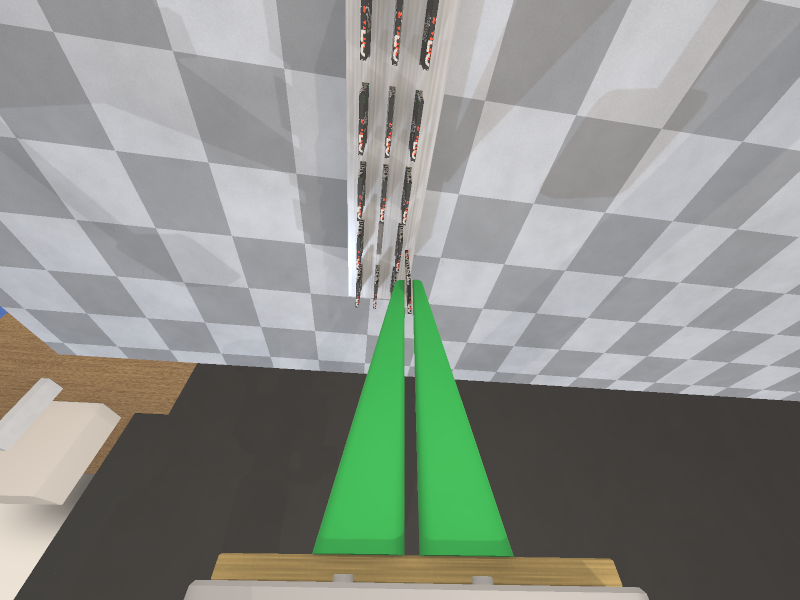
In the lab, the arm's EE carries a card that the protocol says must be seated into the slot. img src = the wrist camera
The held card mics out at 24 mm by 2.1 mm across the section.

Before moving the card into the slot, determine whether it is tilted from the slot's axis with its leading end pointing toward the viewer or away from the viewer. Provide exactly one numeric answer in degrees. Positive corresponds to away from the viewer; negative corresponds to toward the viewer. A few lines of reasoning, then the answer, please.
If it were straight, the card would be seen about 38° from end-on
It's seen about 38° from end-on
Its back end leans 38 - 38 = 0°
=> 0

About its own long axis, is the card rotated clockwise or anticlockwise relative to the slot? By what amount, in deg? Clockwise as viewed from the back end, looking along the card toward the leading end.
anticlockwise, 9 degrees

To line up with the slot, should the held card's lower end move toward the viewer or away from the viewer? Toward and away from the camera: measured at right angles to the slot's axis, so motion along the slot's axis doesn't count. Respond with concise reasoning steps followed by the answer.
Leading end at (406, 265), slot at (380, 238)
Gap along the axis ≈ 11.9 mm
Pushed straight in, it lands at (406, 254)
Its miss has a component of 15.1 px away from the viewer
Scale that way ≈ 1.27 px/mm
Offset = 15.1 / 1.27 = 11.9 mm
=> toward

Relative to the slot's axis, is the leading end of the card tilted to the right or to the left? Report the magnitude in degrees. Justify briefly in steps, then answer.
Leading end at (406, 265)
30 mm back along its center line: (409, 297)
If it were straight, that would be at (407, 297)
The difference has a component of 1.2 px to the right
At about 1.74 px/mm, that's 1.2 / 1.74 = 0.7 mm
Its back end leans asin(0.7 / 30) = 1° that way, so its leading end points to the left
=> left, 1 degree

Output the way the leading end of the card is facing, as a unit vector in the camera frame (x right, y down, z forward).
[-0.03, -0.71, 0.71]
